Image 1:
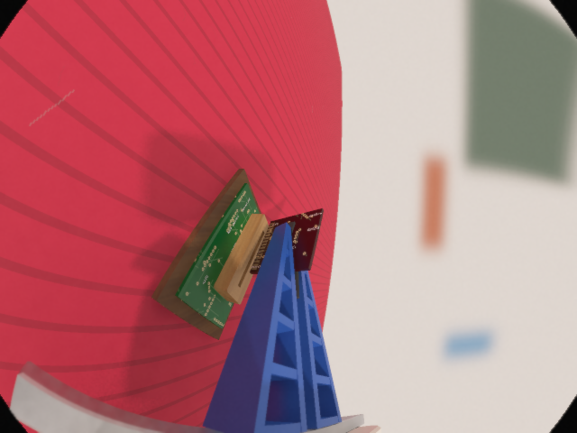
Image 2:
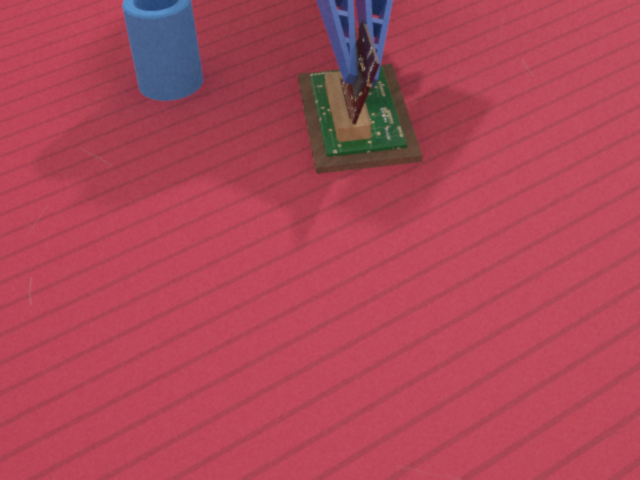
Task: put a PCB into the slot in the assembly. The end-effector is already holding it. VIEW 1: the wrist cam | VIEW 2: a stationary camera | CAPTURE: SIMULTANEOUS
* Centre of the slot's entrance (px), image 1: (252, 256)
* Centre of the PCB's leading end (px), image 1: (261, 245)
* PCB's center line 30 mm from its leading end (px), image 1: (314, 236)
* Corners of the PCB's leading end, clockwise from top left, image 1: (270, 221), (272, 223), (251, 274), (249, 272)
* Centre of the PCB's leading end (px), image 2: (348, 103)
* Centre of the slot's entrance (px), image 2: (347, 98)
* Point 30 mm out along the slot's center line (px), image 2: (344, 39)
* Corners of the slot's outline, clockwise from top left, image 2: (339, 78), (344, 78), (355, 118), (349, 119)
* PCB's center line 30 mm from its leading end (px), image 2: (370, 46)
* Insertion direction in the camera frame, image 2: [0.05, 0.75, 0.66]
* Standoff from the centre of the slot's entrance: 2.0 mm
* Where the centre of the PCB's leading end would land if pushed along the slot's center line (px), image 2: (348, 107)
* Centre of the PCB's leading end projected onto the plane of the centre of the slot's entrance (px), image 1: (258, 245)
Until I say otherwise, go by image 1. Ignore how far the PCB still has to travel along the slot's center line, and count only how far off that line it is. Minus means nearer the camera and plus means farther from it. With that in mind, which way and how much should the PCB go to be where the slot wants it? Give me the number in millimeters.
-4.6 mm
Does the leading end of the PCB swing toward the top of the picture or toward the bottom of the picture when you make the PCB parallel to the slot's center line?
Up
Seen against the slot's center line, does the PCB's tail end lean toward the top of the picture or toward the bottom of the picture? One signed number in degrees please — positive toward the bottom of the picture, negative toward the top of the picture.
-12
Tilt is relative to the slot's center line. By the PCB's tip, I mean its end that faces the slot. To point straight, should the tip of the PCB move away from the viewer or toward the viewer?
toward
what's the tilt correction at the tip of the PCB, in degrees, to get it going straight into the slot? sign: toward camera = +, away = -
+17°
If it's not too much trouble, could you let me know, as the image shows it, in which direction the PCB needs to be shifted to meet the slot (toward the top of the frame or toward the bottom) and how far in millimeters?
Toward the bottom of the frame, 6.0 mm
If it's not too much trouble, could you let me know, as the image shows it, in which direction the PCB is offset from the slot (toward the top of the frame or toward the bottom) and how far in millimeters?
Toward the top of the frame, 6.0 mm
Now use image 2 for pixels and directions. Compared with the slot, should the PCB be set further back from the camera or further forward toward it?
Further back
